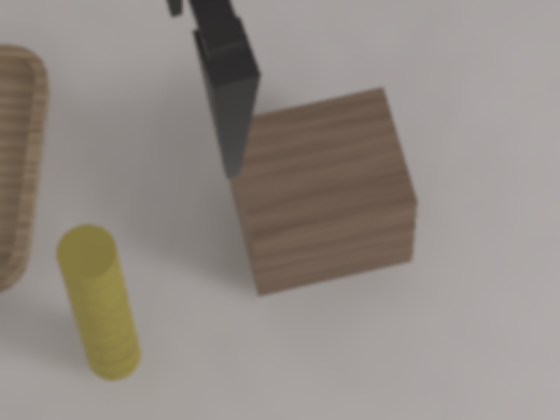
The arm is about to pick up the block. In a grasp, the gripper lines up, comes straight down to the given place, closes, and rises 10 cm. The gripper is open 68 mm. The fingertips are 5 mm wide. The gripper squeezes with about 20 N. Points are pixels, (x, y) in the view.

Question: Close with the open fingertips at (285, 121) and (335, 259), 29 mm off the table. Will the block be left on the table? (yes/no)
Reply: no
